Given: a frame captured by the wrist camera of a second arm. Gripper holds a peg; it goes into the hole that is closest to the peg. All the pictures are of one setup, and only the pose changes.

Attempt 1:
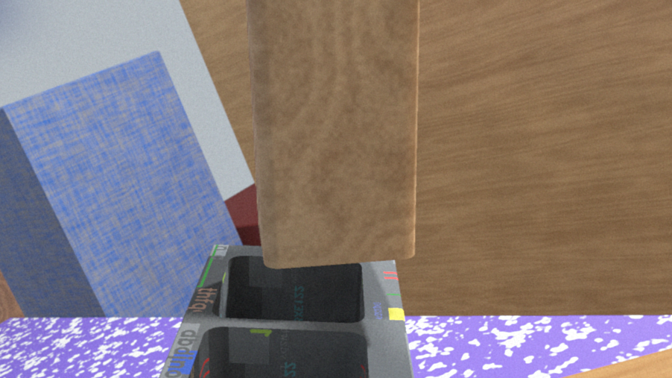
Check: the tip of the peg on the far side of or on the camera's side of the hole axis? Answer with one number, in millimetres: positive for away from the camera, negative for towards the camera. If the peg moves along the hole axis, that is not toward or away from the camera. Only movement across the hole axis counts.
-1
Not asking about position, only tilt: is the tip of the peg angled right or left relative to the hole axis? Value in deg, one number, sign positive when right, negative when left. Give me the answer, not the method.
3
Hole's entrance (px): (292, 286)
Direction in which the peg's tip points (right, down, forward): [0.02, 0.94, 0.34]

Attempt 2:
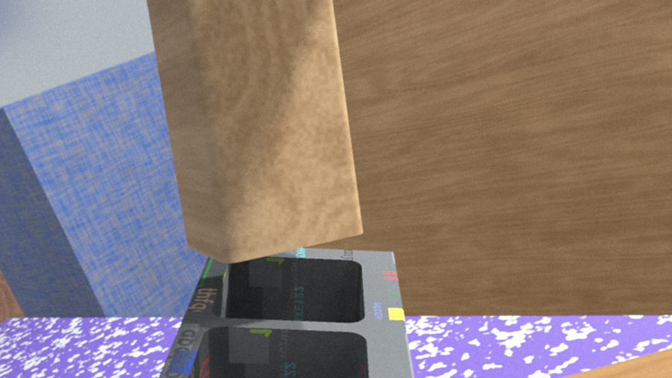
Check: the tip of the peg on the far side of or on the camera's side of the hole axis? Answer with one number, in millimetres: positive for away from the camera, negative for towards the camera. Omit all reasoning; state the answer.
-1
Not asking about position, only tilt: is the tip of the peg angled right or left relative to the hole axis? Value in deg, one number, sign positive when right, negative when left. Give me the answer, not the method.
9
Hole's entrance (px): (292, 286)
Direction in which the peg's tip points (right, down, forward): [0.14, 0.98, 0.15]

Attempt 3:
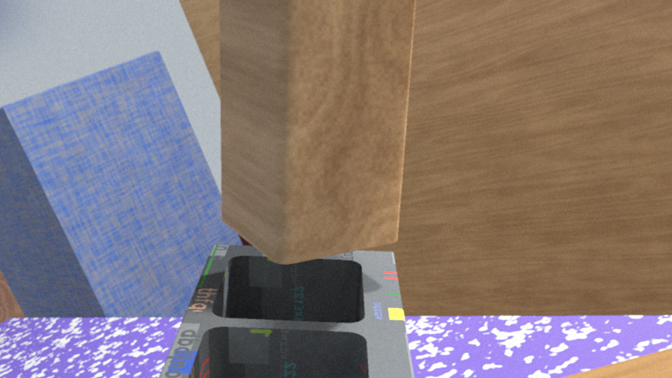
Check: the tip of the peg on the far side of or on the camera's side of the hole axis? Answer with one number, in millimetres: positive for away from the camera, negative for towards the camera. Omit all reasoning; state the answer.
4
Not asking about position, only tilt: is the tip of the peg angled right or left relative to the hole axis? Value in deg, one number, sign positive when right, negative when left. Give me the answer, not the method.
0
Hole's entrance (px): (292, 286)
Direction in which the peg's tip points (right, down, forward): [-0.04, 0.94, 0.35]
